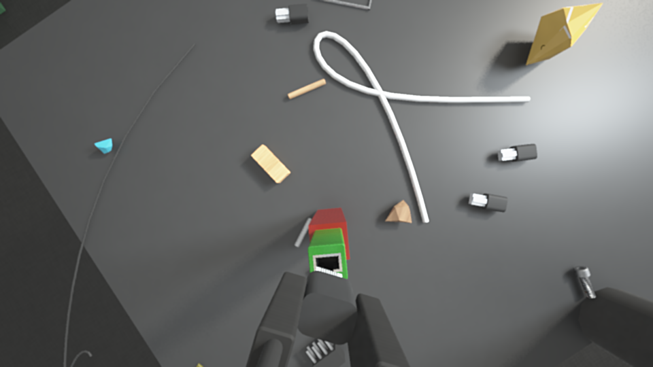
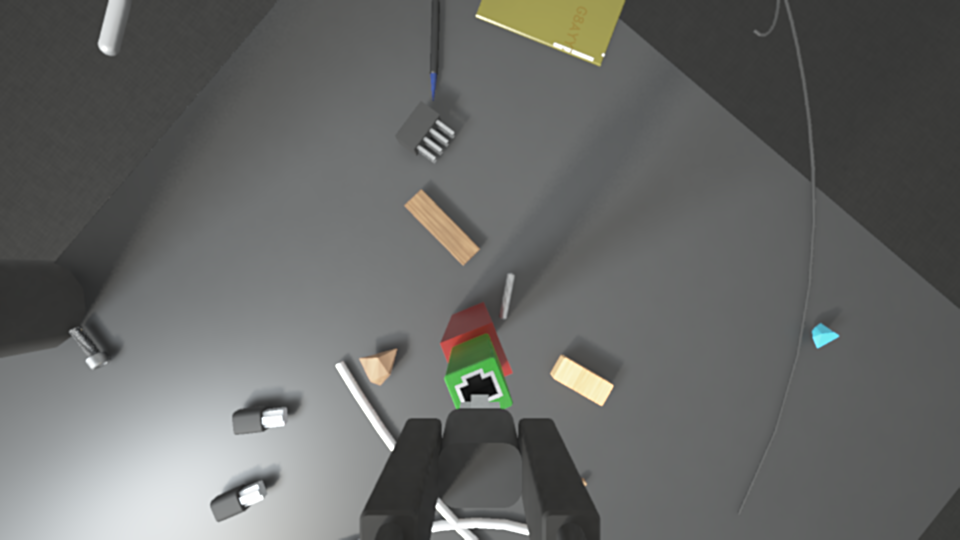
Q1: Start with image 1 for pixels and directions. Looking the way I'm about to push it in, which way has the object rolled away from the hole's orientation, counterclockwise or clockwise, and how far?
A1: Clockwise, 22°.
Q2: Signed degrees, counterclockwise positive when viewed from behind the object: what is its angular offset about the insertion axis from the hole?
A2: -22
